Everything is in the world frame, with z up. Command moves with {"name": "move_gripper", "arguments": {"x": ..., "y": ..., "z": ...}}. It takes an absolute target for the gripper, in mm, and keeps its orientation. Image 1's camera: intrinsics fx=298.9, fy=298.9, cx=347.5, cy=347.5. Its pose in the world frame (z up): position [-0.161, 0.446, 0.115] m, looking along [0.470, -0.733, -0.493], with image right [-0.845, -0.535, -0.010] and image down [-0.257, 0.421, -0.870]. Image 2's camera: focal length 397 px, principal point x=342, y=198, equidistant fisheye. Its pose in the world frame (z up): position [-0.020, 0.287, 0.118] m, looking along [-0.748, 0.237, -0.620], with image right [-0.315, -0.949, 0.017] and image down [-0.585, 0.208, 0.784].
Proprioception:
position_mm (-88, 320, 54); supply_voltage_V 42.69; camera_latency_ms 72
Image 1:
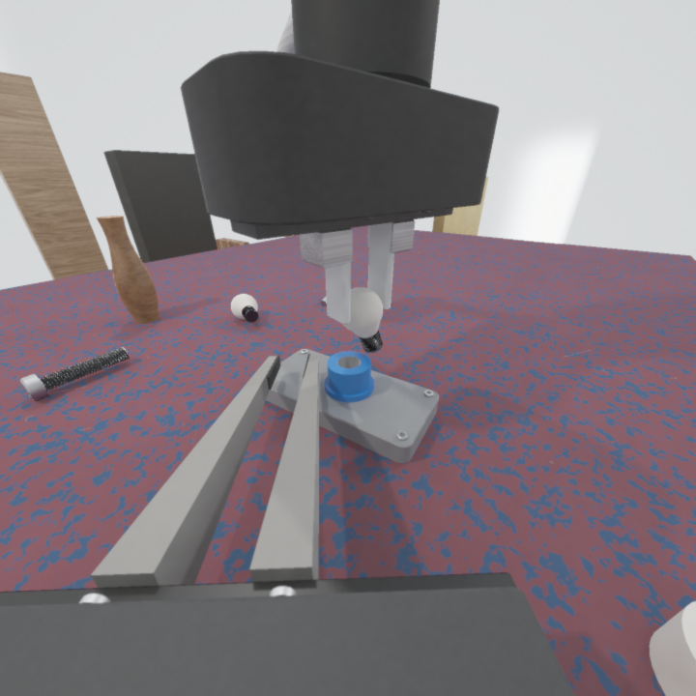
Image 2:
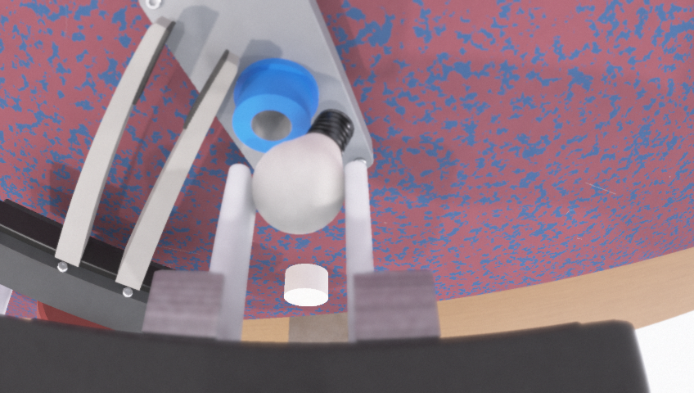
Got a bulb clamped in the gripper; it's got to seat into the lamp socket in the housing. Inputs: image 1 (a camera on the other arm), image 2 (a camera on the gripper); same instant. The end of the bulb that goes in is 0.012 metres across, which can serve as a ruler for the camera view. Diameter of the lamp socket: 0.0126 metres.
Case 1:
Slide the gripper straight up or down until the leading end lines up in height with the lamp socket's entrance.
{"name": "move_gripper", "arguments": {"x": -88, "y": 320, "z": 52}}
